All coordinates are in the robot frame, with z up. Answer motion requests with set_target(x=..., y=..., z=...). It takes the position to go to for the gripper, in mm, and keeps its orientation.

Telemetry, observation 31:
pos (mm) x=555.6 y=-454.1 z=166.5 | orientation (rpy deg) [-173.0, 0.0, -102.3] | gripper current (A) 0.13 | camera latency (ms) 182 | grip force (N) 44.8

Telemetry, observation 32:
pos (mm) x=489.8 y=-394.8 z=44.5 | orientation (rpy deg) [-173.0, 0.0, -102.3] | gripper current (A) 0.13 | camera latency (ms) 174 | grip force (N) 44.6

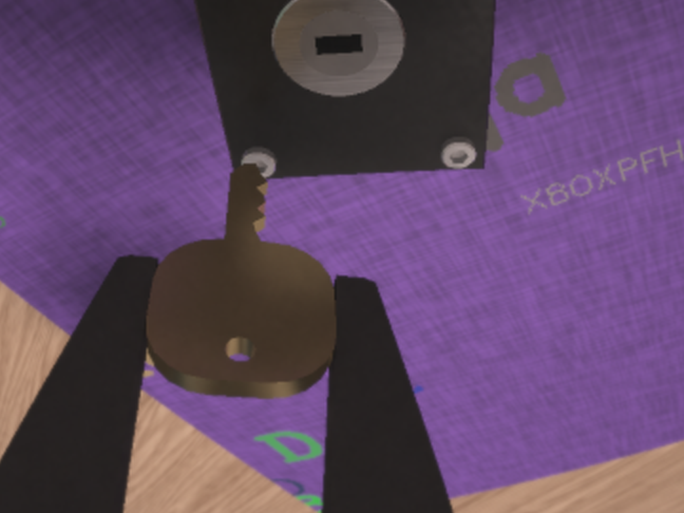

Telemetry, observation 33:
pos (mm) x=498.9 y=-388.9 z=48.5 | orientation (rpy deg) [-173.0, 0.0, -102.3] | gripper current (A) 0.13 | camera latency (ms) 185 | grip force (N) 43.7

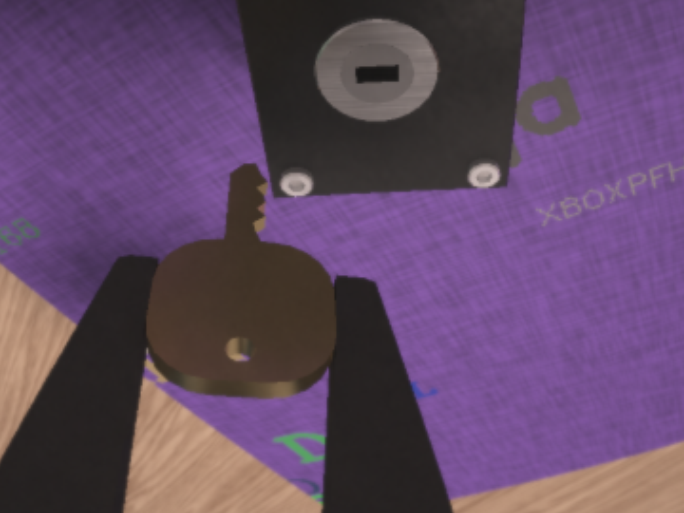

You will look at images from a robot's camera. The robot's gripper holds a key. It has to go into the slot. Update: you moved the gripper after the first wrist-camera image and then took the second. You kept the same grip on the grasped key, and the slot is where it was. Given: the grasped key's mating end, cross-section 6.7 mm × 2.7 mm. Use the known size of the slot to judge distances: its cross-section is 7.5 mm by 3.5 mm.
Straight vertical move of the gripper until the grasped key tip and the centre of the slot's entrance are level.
set_target(x=498.9, y=-388.9, z=37.8)
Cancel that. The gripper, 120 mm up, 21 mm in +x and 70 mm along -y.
set_target(x=519.9, y=-458.9, z=168.5)
